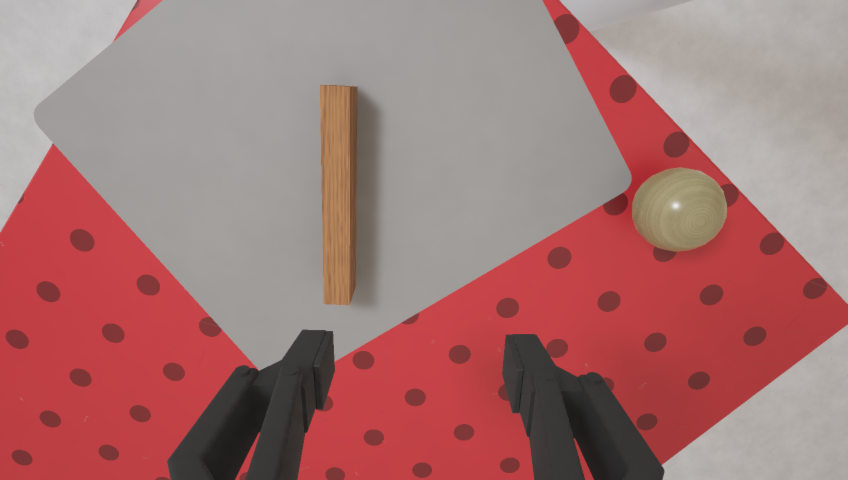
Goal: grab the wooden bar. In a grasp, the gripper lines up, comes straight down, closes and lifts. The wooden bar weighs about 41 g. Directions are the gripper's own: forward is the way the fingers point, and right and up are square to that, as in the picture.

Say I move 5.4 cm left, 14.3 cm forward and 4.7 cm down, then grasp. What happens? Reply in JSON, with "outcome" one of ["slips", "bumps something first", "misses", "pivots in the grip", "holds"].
{"outcome": "holds"}

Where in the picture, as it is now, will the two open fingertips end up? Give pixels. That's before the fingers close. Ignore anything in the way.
(298, 294) and (389, 296)

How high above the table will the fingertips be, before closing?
0.4 cm

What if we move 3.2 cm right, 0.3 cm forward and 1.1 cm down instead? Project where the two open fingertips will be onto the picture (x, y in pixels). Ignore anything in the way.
(418, 373) and (581, 376)

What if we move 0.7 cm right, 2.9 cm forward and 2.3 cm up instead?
(360, 268) and (512, 271)

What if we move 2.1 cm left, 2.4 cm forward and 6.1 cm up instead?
(284, 180) and (451, 184)

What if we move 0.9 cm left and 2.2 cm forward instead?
(321, 322) and (473, 325)
